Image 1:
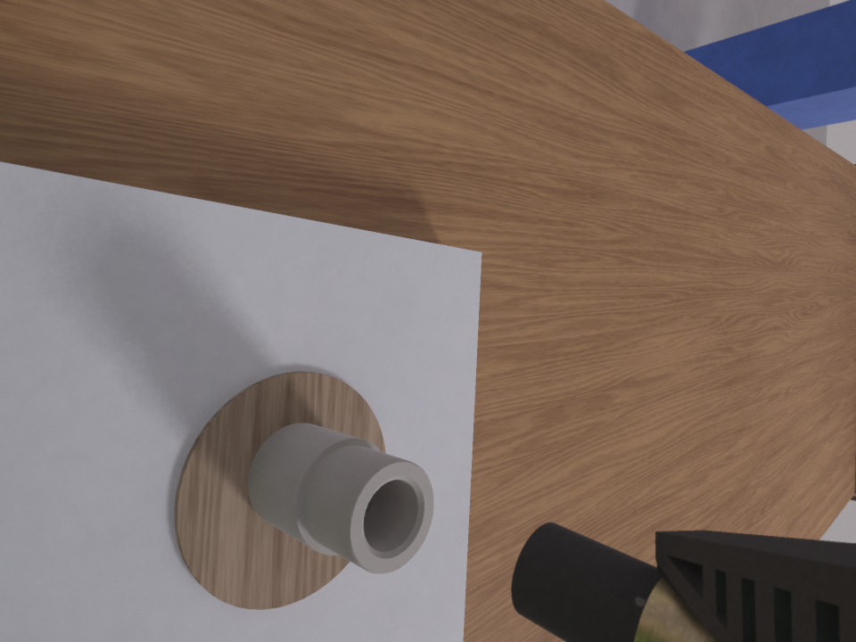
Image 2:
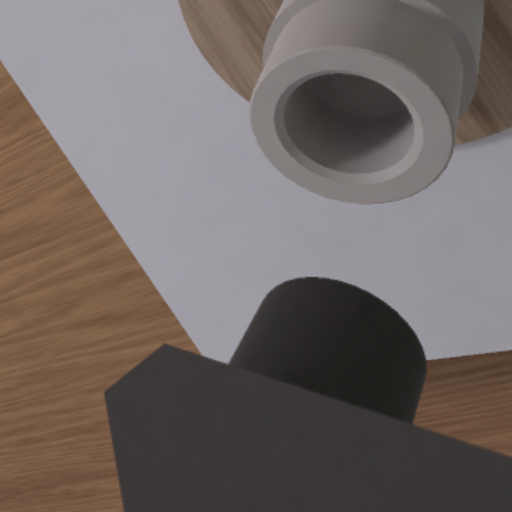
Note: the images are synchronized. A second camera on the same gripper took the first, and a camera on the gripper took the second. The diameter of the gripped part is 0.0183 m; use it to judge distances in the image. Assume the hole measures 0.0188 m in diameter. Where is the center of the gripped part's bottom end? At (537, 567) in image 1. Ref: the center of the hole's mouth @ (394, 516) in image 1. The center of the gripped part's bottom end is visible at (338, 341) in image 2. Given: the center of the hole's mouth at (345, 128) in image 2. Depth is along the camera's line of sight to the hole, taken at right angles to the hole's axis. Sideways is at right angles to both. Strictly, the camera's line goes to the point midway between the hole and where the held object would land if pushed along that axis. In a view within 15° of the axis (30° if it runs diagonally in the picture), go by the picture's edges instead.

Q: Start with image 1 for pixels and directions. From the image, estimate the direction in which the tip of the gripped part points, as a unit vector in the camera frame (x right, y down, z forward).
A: [-0.71, -0.13, 0.69]
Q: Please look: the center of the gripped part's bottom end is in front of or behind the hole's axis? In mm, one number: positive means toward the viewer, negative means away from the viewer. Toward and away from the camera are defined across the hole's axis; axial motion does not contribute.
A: 5.5
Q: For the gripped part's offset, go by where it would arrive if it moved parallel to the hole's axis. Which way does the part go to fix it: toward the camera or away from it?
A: Away from the camera, 5.5 mm.
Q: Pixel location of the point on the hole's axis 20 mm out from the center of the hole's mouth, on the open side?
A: (449, 540)
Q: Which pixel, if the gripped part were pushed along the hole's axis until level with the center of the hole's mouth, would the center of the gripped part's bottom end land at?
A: (383, 503)
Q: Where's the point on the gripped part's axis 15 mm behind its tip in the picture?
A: (608, 603)
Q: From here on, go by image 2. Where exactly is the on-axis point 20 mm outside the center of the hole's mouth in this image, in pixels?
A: (325, 196)
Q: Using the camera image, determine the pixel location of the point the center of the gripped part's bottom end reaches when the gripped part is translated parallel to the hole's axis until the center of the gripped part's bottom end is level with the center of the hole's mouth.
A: (385, 142)
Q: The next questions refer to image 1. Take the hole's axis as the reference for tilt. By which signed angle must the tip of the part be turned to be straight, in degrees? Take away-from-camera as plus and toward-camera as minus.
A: +4°
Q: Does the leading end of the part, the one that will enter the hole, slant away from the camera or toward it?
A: toward
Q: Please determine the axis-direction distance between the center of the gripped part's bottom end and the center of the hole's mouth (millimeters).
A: 47.7
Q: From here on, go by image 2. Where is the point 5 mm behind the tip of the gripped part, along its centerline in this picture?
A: (328, 367)
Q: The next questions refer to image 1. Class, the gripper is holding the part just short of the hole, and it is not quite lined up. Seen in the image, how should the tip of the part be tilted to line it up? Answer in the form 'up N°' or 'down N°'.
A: down 4°
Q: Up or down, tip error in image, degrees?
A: Up 4°
